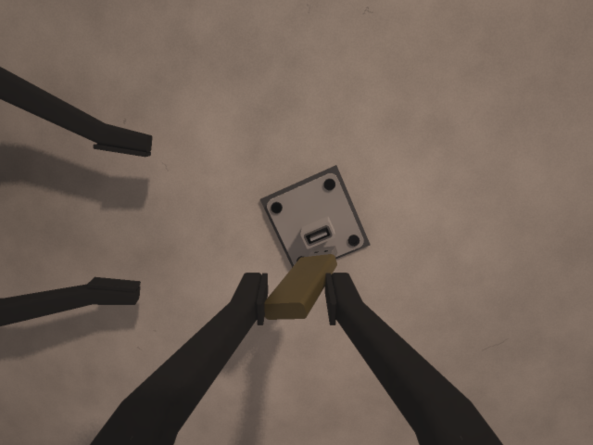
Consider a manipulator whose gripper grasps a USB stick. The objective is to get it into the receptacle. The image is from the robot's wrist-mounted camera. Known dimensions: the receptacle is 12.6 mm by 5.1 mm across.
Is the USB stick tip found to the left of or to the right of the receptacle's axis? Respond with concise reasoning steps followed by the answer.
Leading end at (325, 250), receptacle at (317, 235)
Gap along the axis ≈ 13.2 mm
Pushed straight in, it lands at (325, 243)
Its miss has a component of 7.1 px right
Scale that way ≈ 1.85 px/mm
Offset = 7.1 / 1.85 = 3.8 mm
Answer: Right
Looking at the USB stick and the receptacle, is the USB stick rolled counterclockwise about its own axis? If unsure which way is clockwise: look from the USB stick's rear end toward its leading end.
No
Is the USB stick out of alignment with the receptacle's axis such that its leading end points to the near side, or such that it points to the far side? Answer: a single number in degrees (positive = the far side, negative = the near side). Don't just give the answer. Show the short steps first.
Leading end at (325, 250)
50 mm back along its center line: (286, 307)
If it were straight, that would be at (328, 292)
The difference has a component of 18.6 px to the far side
At about 2.47 px/mm, that's 18.6 / 2.47 = 7.5 mm
Its rear end leans asin(7.5 / 50) = 9° that way, so its leading end points to the near side
Answer: -9
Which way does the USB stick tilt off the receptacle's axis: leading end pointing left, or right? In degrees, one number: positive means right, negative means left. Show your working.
Leading end at (325, 250)
50 mm back along its center line: (286, 307)
If it were straight, that would be at (328, 292)
The difference has a component of 43.6 px left
At about 2.66 px/mm, that's 43.6 / 2.66 = 16.4 mm
Its rear end leans asin(16.4 / 50) = 19° that way, so its leading end points right
Answer: 19
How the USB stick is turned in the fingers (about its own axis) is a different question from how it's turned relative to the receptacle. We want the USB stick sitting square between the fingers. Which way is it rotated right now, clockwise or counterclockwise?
Right now it's rotated counterclockwise, by 18°.
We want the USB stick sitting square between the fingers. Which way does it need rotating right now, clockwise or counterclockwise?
It needs rotating clockwise, by 18°.
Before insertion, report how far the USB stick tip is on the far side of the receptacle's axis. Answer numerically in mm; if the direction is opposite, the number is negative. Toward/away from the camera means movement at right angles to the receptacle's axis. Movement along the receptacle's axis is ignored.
4.5
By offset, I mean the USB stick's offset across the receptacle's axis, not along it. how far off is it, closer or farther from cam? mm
farther, 4.5 mm
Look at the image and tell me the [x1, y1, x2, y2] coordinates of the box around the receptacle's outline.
[305, 226, 330, 244]
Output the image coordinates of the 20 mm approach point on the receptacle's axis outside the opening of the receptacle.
(317, 246)
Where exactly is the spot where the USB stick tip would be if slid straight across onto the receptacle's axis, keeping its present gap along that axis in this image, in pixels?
(317, 242)
